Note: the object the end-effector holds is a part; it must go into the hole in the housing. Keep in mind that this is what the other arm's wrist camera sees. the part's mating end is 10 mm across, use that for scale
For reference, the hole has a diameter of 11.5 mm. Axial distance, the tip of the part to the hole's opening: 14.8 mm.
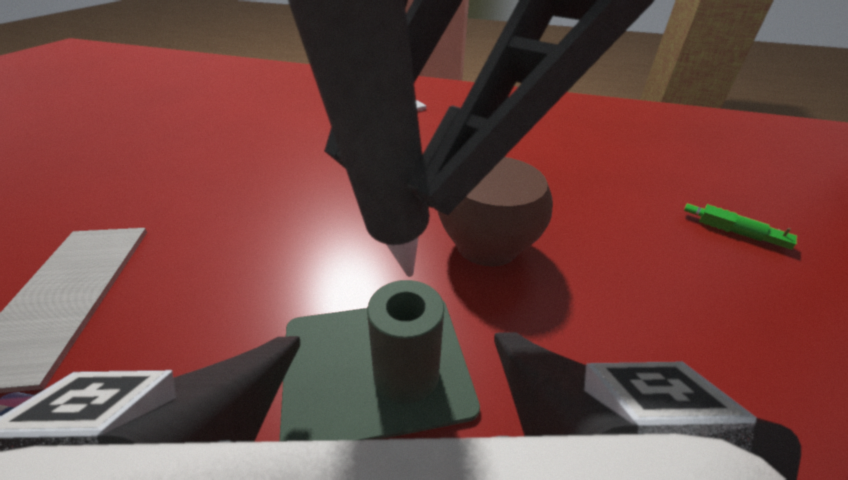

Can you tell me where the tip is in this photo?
(409, 273)

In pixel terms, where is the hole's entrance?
(405, 306)

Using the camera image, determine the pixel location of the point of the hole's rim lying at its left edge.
(385, 306)

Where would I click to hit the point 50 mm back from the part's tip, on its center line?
(374, 119)

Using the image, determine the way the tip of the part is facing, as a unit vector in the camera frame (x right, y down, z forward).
[0.08, 0.56, 0.82]

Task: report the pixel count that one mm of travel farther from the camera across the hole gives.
2.6

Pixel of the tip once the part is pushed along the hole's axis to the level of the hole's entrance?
(409, 311)

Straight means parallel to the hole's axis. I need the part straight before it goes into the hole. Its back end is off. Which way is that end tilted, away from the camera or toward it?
Toward the camera.

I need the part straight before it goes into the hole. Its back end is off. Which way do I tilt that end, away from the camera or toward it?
Away from the camera.

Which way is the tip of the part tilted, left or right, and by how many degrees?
Right, 7 degrees

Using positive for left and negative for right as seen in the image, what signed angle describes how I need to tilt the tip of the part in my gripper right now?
7°

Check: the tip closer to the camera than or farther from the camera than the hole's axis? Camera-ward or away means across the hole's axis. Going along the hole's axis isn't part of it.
closer
